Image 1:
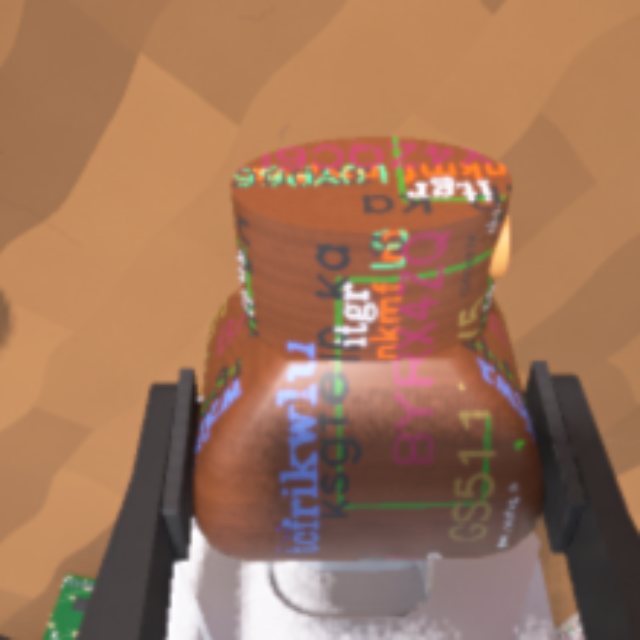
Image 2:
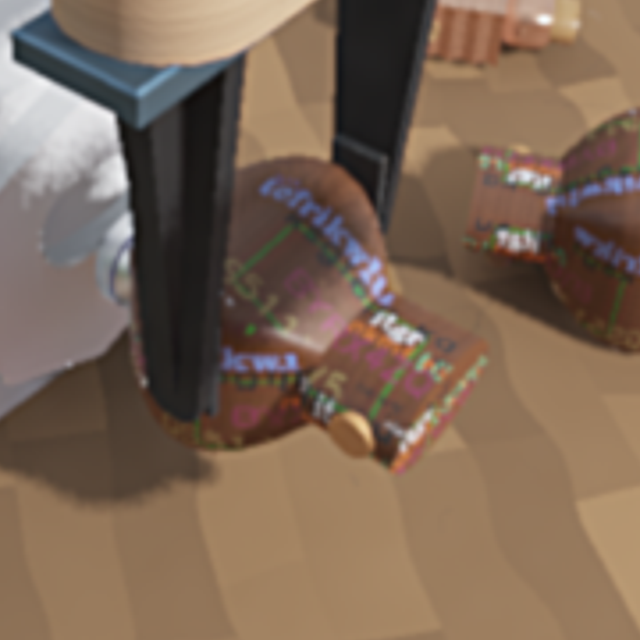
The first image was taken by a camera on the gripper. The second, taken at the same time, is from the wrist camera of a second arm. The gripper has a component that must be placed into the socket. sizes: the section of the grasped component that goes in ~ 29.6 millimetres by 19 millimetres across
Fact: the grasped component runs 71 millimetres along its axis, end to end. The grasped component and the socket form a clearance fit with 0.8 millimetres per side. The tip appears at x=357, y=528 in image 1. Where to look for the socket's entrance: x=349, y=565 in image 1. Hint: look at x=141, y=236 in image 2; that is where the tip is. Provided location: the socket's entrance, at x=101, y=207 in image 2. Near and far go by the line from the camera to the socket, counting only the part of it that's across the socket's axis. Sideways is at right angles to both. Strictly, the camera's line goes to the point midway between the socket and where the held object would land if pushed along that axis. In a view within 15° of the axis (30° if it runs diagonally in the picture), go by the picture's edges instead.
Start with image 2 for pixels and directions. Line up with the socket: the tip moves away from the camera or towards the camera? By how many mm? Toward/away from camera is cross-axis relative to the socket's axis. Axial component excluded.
0.0 mm
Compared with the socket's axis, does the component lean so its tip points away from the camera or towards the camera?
towards
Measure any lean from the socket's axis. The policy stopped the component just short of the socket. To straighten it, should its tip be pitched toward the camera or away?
Its tip should be pitched away from the camera.
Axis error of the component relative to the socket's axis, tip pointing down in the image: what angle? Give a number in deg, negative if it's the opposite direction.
3
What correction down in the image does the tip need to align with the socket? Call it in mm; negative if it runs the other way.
-0.3
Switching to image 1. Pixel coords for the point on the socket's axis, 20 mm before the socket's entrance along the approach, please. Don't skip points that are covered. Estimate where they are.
x=360, y=503
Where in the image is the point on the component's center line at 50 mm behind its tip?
x=365, y=317
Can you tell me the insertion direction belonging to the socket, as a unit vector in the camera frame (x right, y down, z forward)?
[-0.06, 0.66, 0.75]
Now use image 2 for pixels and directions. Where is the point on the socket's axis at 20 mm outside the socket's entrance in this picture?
x=170, y=252
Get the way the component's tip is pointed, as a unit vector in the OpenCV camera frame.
[-0.80, -0.40, 0.45]
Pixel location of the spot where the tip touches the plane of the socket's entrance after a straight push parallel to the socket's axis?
x=100, y=208
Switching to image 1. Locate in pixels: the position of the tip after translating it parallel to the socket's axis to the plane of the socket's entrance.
x=351, y=565
